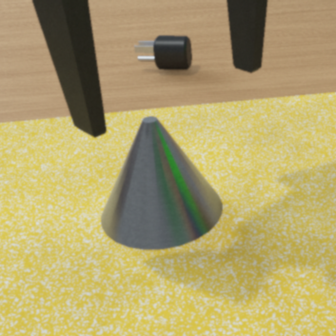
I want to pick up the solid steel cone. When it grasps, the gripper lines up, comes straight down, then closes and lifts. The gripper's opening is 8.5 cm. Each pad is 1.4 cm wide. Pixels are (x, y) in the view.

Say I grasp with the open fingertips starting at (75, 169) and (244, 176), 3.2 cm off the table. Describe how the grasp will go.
It slips out of the fingers as they lift.
